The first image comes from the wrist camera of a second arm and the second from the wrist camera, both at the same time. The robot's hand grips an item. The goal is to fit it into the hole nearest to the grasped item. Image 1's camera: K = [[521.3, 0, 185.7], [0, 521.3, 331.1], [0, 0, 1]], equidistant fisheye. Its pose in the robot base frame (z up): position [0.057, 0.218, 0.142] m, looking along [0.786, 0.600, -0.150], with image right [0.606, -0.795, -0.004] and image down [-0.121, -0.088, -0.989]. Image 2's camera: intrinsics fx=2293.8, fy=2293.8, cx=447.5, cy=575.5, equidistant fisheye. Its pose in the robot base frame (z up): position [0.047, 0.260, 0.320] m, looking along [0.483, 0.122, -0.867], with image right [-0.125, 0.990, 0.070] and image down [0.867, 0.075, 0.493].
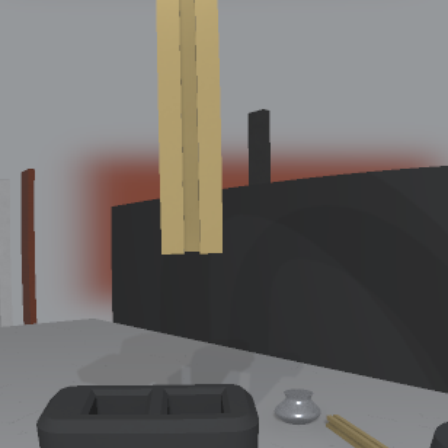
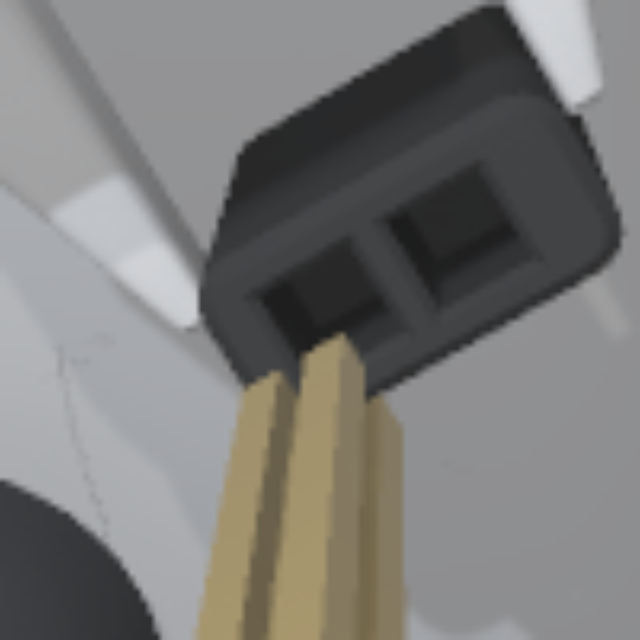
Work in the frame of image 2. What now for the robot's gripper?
It's lined up and straight, so push it straight in.
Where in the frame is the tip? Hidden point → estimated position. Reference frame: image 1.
(191, 250)
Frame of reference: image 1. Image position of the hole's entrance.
(195, 400)
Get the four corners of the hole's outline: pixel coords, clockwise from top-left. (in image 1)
(168, 390), (221, 389), (224, 410), (166, 412)
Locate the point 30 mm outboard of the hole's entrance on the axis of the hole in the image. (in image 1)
(192, 238)
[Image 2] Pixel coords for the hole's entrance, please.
(330, 317)
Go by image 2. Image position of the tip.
(322, 409)
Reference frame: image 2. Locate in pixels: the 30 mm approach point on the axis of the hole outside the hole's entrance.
(321, 418)
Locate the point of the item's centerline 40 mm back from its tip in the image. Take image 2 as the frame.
(306, 596)
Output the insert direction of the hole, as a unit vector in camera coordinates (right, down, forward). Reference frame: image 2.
[-0.02, -0.39, 0.92]
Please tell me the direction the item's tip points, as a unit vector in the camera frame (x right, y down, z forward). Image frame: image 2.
[-0.02, -0.39, 0.92]
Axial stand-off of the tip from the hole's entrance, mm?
28.0 mm
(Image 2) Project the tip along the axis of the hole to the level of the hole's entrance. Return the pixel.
(331, 316)
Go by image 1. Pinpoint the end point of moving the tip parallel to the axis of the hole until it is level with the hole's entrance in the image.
(194, 400)
